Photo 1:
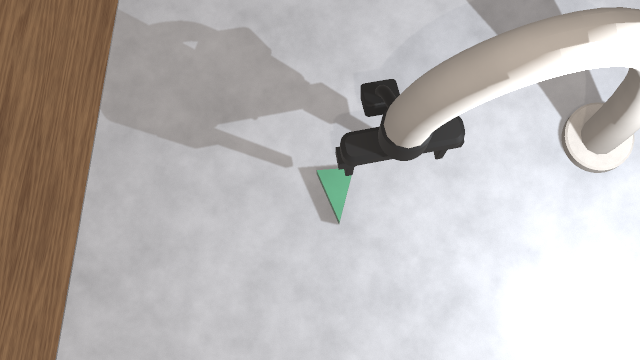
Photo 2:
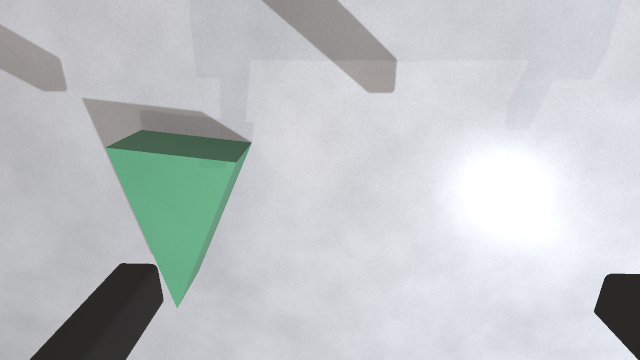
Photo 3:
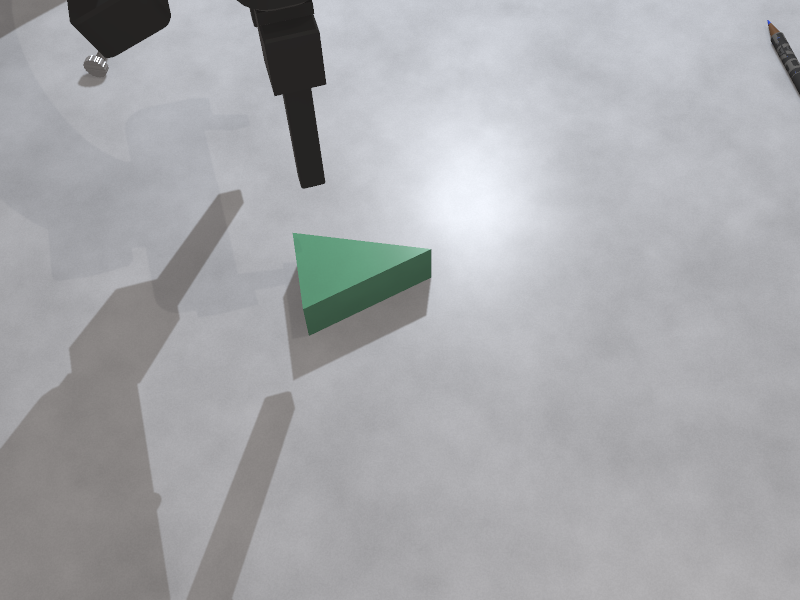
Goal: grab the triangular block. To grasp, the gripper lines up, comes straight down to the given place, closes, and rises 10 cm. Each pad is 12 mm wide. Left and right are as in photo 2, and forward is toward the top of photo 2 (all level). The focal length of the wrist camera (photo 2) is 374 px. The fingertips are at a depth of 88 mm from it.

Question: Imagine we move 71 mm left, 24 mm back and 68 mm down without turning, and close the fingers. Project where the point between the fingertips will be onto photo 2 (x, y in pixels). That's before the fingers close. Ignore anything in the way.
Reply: (192, 231)

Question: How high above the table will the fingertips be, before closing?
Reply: 11 mm

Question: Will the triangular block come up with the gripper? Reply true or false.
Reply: true
